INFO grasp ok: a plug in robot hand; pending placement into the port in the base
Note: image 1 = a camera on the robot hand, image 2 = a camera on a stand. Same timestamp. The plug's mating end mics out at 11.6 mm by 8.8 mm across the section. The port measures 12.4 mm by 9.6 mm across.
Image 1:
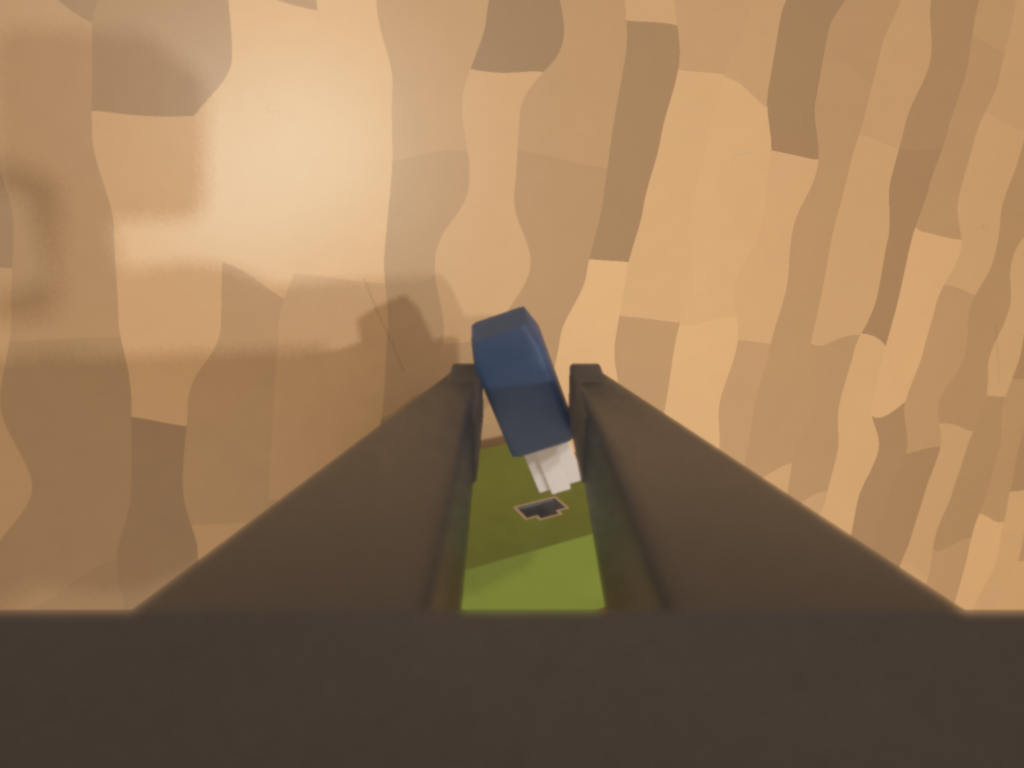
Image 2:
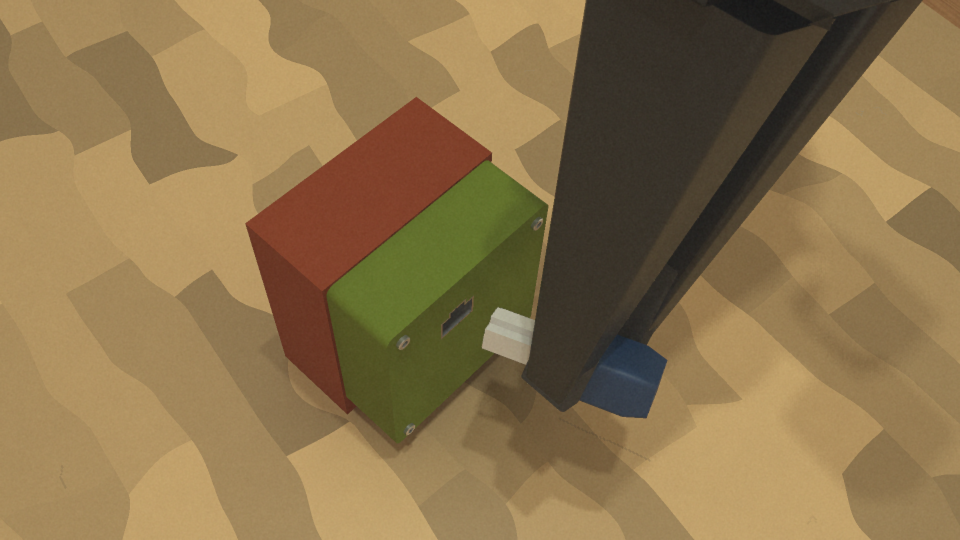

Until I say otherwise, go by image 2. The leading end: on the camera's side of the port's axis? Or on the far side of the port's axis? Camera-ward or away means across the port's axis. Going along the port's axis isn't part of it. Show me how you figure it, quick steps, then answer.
Image 2: leading end at (490, 327), port at (457, 317)
Image 1: leading end at (559, 479), port at (540, 507)
Let g be the gap along the axis, d the offset away from image 2's camera, and s the offset downward in image 2
s ≈ -3.9 mm
In image 2 it looks 8.9 mm out along the axis: 0.94 g + 0.34 d = 8.9
In image 1 it looks 5.4 mm across the axis (right is positive): -0.74 d + 0.67 s = 5.4
Solving: g = 13.4 mm, d = -10.8 mm
Answer: camera's side
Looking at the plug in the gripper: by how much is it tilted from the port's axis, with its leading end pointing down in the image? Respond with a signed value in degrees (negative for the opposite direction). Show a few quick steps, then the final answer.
Leading end at (490, 327)
30 mm back along its center line: (592, 365)
If it were straight, that would be at (573, 396)
The difference has a component of 36.3 px up in the image
At about 3.73 px/mm, that's 36.3 / 3.73 = 9.7 mm
Its rear end leans asin(9.7 / 30) = 19° that way, so its leading end points down in the image
Answer: +19
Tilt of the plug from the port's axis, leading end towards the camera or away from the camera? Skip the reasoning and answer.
towards
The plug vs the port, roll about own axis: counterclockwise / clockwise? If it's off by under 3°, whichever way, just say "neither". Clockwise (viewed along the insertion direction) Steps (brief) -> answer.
Across its leading end, its midline runs from (488, 340) to (493, 314)
Matched to the port, that would run from (490, 335) to (490, 319)
So it's rolled about 24° clockwise
Answer: clockwise
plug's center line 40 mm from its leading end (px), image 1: (509, 352)
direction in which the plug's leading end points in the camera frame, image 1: [0.33, 0.83, 0.45]
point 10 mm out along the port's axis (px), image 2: (482, 338)
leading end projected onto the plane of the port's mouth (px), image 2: (456, 298)
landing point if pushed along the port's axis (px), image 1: (561, 524)
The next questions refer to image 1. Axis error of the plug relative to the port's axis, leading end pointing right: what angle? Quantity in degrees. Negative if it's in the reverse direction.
+16
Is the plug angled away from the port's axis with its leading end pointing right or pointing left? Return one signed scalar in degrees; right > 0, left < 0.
+16
